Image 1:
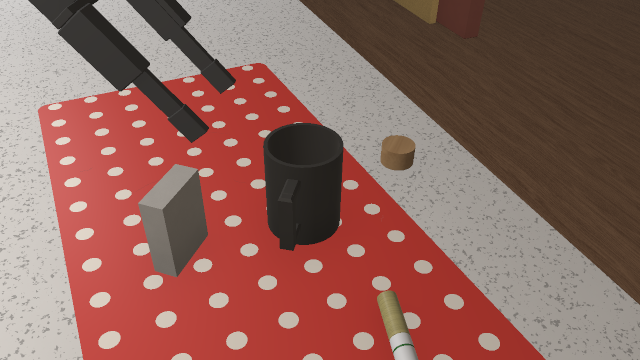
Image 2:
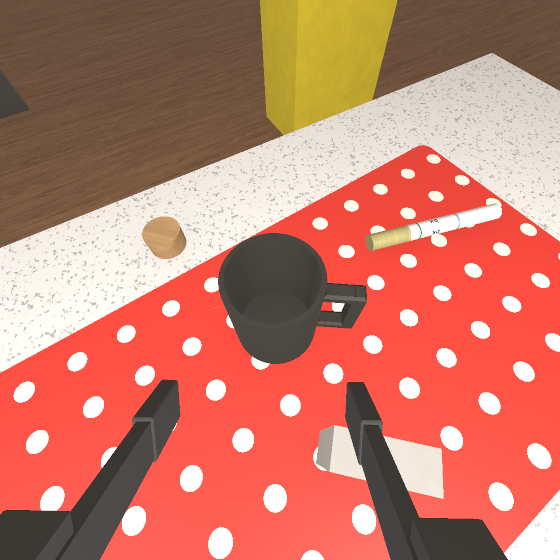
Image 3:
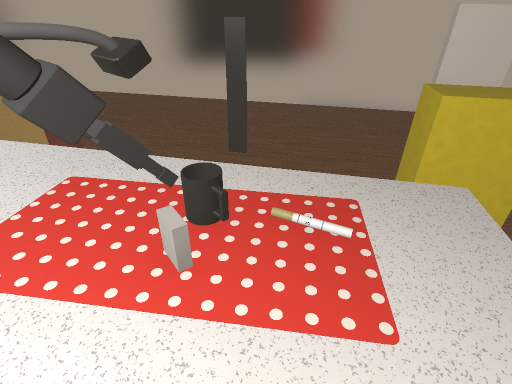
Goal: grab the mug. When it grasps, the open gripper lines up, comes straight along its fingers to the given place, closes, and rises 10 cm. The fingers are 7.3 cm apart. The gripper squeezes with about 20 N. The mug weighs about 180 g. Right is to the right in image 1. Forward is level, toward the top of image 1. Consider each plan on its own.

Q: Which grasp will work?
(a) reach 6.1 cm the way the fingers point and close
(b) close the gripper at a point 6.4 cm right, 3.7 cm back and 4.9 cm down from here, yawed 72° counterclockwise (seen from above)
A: (b)
